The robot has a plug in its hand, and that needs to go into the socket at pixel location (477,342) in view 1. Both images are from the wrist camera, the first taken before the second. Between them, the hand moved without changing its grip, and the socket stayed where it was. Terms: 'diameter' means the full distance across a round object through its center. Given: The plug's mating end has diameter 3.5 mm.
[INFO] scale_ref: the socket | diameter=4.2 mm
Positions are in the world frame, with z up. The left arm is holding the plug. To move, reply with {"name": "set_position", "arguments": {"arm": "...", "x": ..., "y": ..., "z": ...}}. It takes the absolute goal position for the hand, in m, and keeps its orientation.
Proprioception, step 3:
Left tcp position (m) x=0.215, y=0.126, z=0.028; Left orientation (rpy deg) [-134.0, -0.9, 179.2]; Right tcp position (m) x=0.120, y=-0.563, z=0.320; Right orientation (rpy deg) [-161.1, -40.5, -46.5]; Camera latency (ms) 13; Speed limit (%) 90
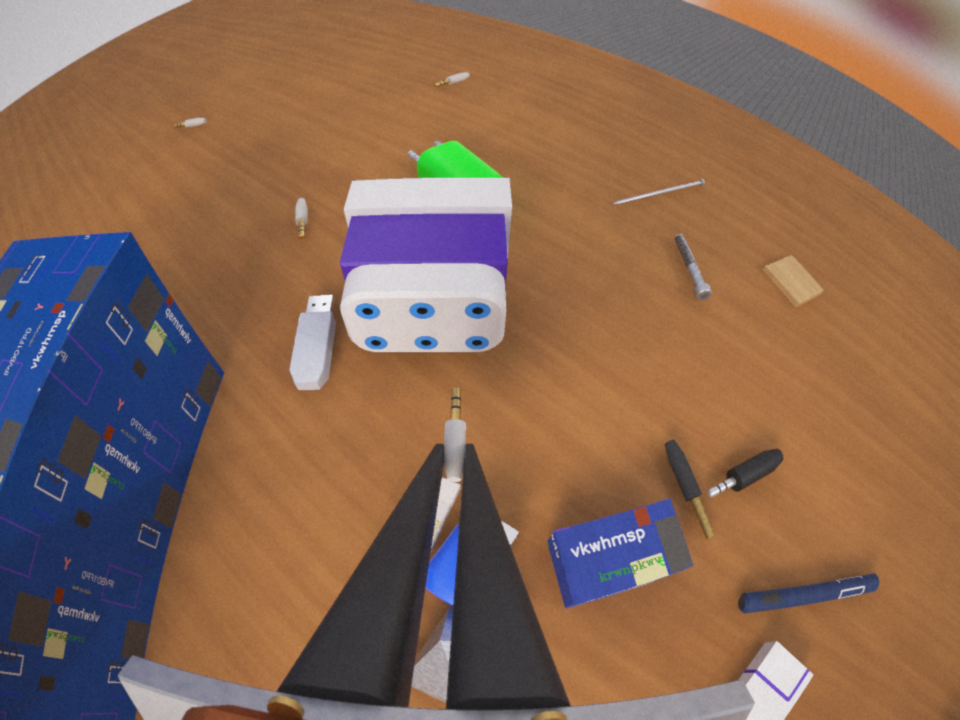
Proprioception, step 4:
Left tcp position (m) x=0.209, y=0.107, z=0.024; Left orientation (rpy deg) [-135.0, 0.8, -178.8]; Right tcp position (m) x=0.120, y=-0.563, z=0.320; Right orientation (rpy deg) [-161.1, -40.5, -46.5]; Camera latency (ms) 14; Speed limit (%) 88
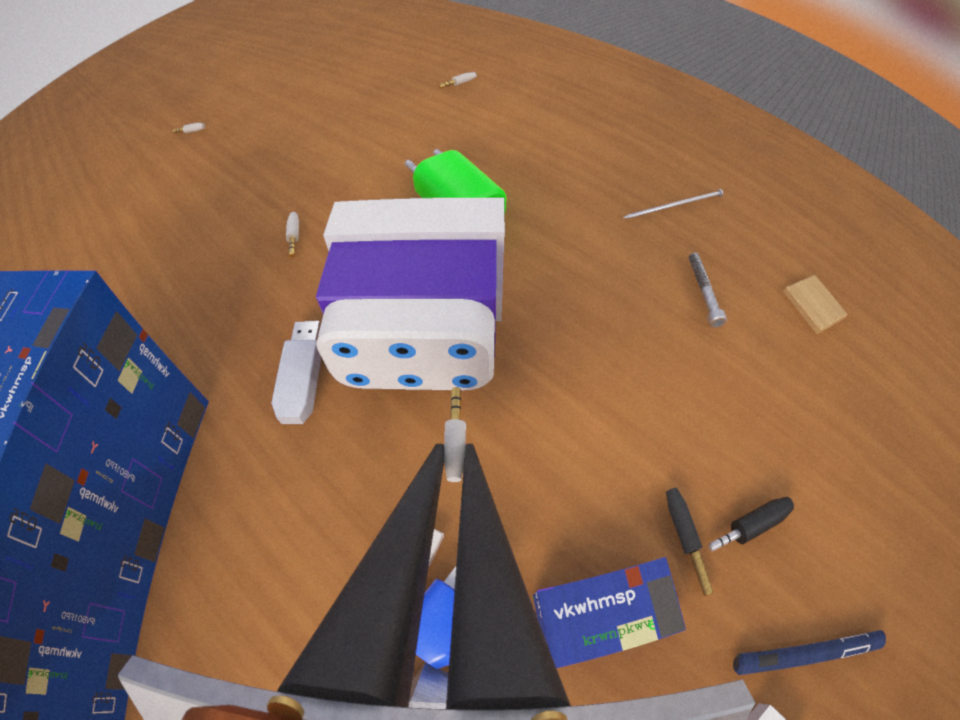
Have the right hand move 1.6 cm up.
{"name": "set_position", "arguments": {"arm": "right", "x": 0.120, "y": -0.563, "z": 0.336}}
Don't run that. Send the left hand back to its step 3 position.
{"name": "set_position", "arguments": {"arm": "left", "x": 0.215, "y": 0.126, "z": 0.028}}
